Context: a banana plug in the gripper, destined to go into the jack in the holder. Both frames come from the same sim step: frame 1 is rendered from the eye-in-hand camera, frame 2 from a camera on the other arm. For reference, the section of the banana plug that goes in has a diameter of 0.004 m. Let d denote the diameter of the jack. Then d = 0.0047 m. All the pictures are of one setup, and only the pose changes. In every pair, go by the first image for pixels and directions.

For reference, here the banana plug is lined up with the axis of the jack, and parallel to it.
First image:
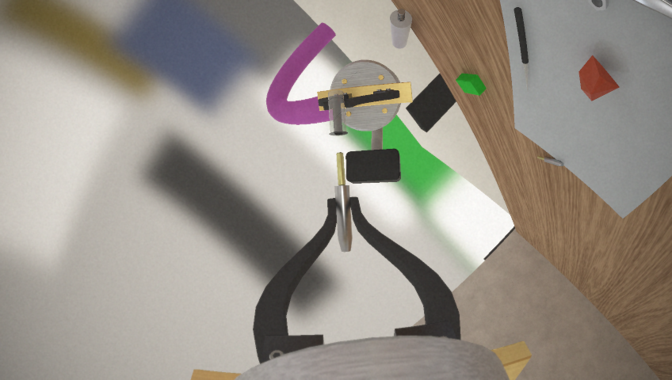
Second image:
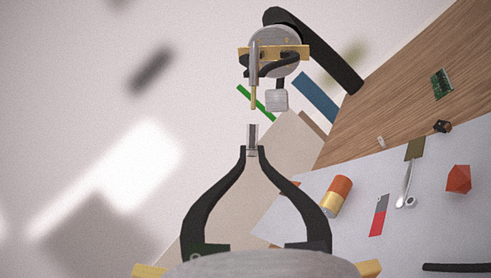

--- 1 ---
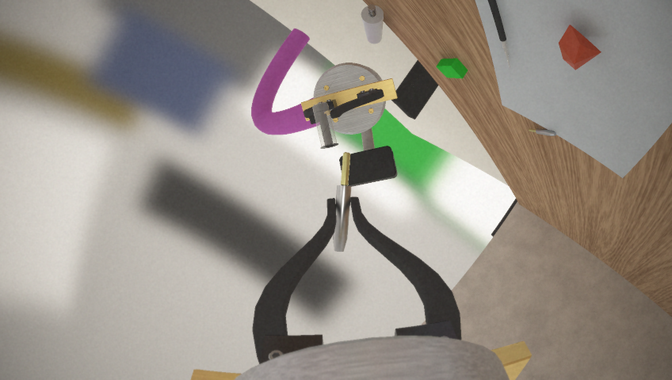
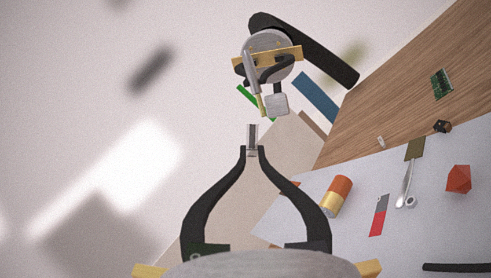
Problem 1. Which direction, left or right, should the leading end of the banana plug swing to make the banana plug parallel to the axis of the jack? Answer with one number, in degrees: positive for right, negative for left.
-17
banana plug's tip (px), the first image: [346, 152]
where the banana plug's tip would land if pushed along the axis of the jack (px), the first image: [344, 142]
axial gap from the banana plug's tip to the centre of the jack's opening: 5.6 mm

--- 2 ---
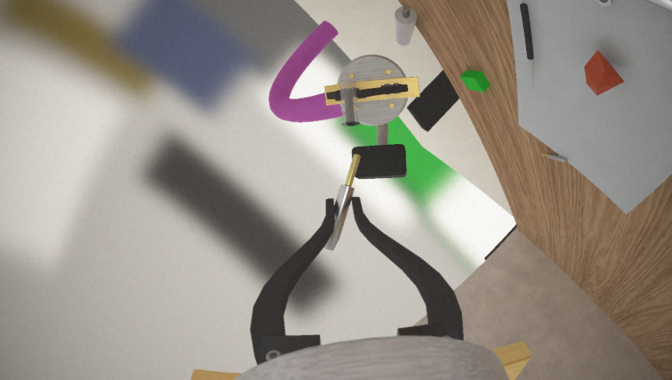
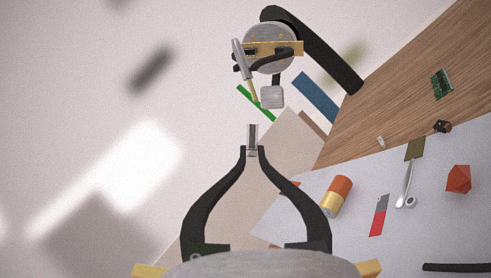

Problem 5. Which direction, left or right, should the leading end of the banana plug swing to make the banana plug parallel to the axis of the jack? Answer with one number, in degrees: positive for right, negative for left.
-21
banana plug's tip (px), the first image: [357, 154]
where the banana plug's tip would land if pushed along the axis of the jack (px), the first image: [355, 124]
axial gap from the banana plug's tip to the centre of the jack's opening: 16.8 mm

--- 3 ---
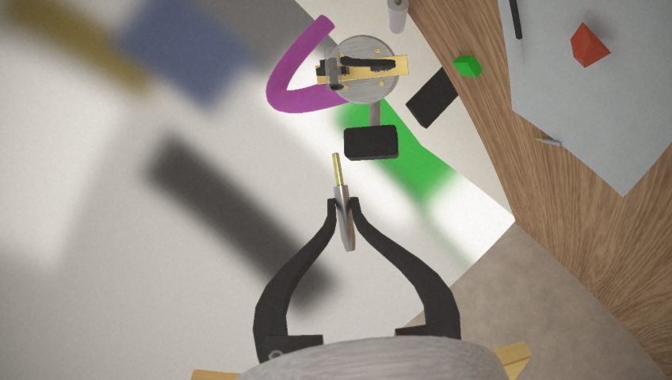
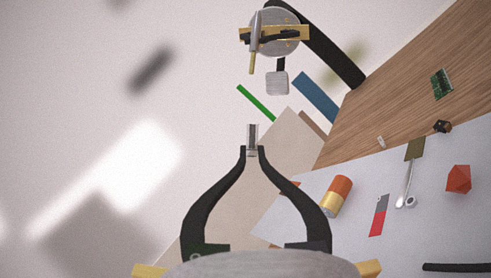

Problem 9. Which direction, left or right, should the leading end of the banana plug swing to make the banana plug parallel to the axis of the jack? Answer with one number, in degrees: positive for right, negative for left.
5
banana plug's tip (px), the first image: [335, 153]
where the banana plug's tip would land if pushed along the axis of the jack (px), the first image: [331, 88]
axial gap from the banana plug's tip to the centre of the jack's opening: 37.2 mm
